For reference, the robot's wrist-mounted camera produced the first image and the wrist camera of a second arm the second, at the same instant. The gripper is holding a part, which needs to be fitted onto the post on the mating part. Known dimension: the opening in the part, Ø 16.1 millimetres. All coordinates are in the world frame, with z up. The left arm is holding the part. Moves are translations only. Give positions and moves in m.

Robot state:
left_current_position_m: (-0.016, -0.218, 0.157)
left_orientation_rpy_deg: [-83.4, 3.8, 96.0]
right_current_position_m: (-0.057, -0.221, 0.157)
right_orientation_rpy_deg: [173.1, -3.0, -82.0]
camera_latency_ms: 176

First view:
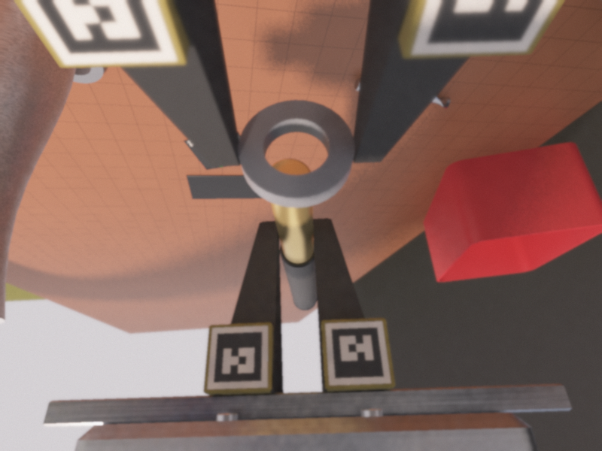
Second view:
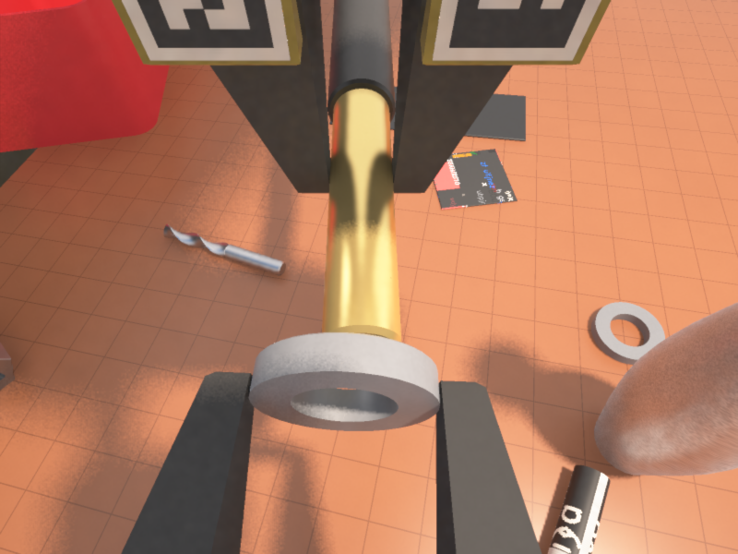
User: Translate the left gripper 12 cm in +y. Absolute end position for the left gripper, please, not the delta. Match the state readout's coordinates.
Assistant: (-0.016, -0.098, 0.157)
